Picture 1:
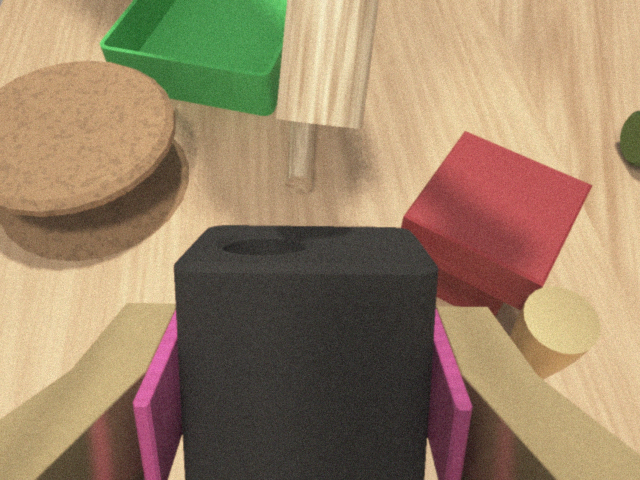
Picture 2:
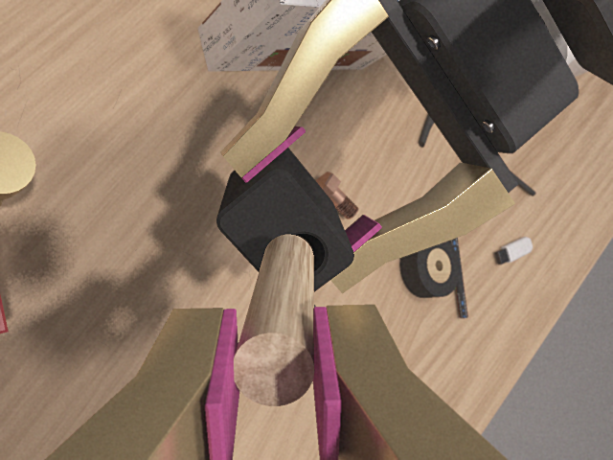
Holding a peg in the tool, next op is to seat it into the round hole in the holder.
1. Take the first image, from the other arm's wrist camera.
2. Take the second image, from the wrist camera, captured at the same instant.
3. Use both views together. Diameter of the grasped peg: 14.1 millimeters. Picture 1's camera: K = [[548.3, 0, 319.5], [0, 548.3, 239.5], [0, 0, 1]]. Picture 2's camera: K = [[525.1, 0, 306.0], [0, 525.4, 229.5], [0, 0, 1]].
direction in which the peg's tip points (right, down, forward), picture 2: [0.01, -0.26, 0.96]
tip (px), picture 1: (319, 123)
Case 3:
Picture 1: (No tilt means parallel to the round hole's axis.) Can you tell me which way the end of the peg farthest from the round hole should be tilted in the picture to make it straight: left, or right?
Left
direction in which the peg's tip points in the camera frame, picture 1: [-0.11, 0.97, 0.22]
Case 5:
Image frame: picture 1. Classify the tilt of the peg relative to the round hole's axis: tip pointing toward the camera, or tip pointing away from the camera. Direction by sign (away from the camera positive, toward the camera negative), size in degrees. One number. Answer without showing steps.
-1
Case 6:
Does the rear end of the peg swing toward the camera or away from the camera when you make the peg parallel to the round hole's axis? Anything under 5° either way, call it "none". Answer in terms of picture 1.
none
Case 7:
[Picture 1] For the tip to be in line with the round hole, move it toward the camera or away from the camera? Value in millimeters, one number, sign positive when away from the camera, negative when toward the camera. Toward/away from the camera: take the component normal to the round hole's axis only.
+1.0
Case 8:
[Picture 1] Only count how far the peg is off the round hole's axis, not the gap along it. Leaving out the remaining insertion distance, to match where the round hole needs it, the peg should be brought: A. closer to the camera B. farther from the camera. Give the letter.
B
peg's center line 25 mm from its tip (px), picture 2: (284, 291)
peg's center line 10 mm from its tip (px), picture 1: (326, 59)
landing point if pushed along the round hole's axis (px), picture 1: (317, 243)
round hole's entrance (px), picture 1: (264, 242)
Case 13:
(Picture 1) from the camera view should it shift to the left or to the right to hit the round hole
to the left
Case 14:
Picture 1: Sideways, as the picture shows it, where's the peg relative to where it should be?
Too far right
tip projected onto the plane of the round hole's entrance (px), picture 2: (286, 234)
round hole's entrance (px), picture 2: (302, 255)
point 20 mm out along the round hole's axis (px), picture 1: (263, 123)
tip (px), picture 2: (288, 258)
